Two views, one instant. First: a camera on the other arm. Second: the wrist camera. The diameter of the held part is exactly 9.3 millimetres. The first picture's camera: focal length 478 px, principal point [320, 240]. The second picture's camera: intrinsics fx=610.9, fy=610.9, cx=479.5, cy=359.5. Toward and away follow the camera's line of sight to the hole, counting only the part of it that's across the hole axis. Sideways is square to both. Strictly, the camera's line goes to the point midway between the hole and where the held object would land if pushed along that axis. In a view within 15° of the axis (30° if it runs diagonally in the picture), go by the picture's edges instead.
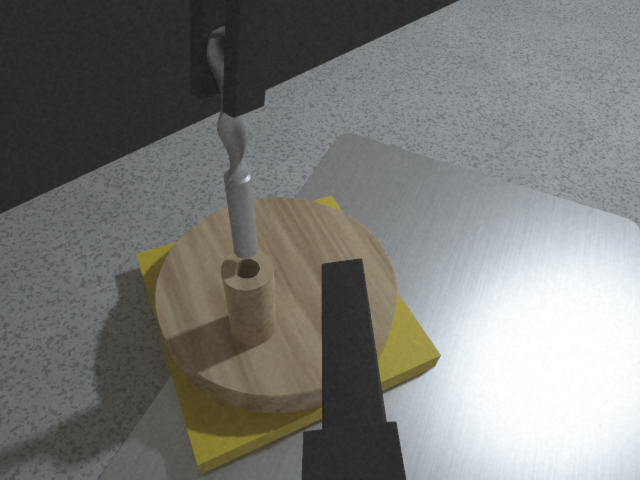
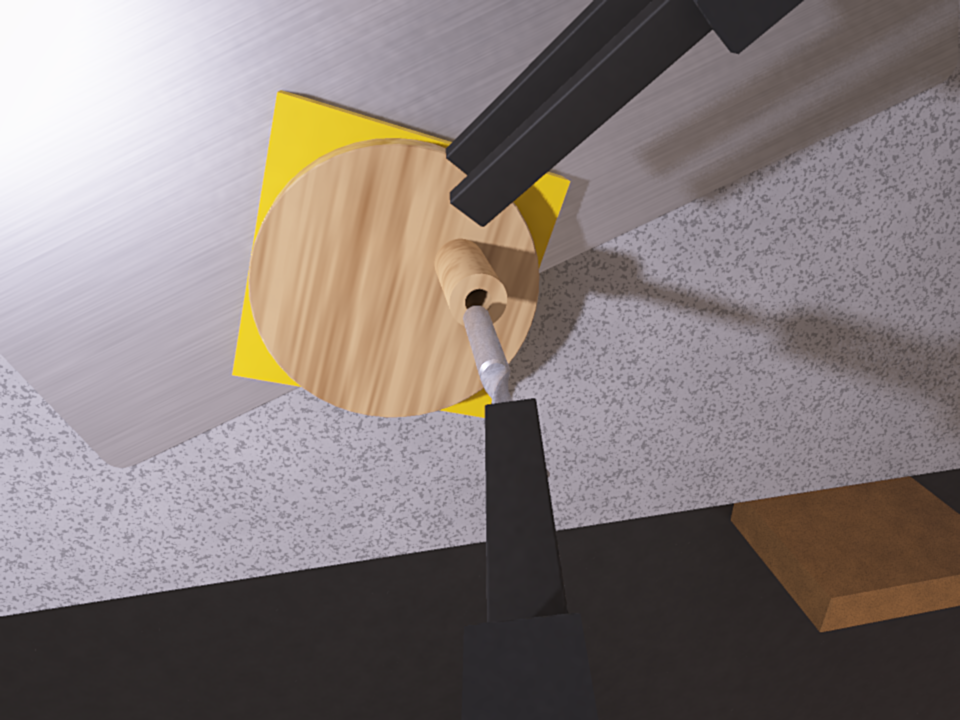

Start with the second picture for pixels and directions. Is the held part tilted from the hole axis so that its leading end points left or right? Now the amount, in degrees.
3° right

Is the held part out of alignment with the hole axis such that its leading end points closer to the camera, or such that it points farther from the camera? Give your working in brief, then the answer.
Leading end at [475, 316]
50 mm back along its center line: [502, 394]
If it were straight, that would be at [507, 386]
The difference has a component of 5.4 px farther from the camera
At about 3.03 px/mm, that's 5.4 / 3.03 = 1.8 mm
Its rear end leans asin(1.8 / 50) = 2° that way, so its leading end points closer to the camera
Final answer: closer

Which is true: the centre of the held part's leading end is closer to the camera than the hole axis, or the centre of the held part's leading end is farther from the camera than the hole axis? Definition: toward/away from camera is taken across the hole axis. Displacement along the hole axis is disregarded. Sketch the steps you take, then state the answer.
The second picture: leading end at [475, 316], hole at [478, 301]
The first picture: leading end at [246, 251], hole at [247, 268]
Let g be the gap along the axis, d the offset away from the second picture's camera, and s the offset to the right in the second picture
s ≈ -3.1 mm
In the second picture it looks 4.3 mm out along the axis: 0.41 g + 0.91 d + 0.02 s = 4.3
In the first picture it looks 6.8 mm out along the axis: 0.61 g + 0.45 d - 0.65 s = 6.8
Solving: g = 6.5 mm, d = 1.9 mm
Final answer: farther
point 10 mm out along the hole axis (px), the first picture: [245, 252]
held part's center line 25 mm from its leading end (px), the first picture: [240, 204]
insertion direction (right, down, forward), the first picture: [-0.05, 0.65, 0.76]
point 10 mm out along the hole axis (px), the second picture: [483, 312]
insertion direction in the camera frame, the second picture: [-0.18, -0.45, 0.87]
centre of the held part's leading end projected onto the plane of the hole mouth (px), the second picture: [472, 309]
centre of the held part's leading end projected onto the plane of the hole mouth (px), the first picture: [247, 261]
